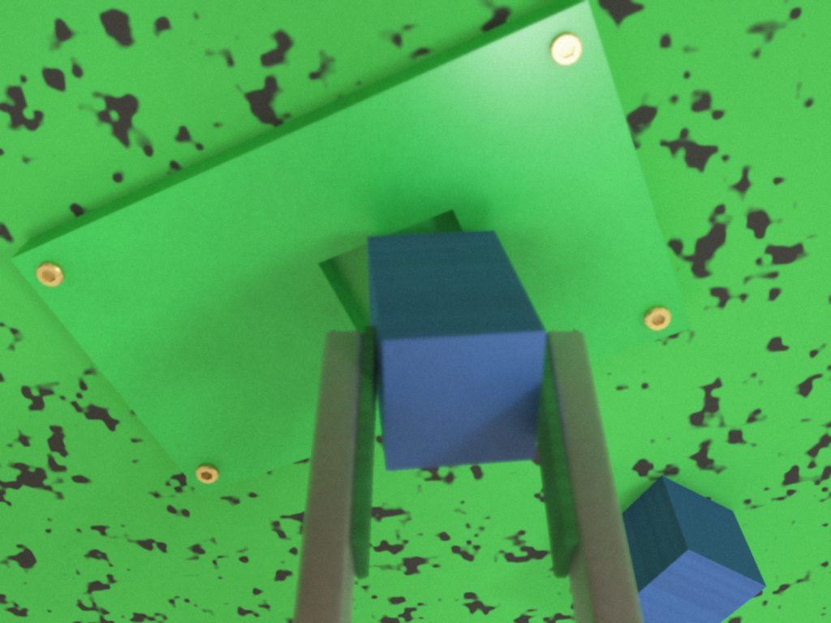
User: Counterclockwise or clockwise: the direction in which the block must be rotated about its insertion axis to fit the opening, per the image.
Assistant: counterclockwise

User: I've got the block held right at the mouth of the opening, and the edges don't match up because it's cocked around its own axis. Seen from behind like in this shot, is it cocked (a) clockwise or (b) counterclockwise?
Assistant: a

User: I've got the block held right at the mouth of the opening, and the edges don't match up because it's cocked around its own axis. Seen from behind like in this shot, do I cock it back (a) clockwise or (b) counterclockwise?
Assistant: b

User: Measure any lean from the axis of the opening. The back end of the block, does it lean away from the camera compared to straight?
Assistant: No

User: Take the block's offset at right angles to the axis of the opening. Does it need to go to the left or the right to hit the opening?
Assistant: left

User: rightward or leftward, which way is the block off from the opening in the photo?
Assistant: rightward

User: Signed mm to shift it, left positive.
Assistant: 3.0 mm

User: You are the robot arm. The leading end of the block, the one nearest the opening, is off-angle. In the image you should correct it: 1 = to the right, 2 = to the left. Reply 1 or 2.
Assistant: 1

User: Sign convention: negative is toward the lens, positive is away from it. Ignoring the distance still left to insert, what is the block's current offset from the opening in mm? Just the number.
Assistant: -4.9

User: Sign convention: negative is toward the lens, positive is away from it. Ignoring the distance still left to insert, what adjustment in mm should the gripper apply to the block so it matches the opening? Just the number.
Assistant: 4.9

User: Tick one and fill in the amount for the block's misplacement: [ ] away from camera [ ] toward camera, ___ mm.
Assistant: Toward camera, 4.9 mm
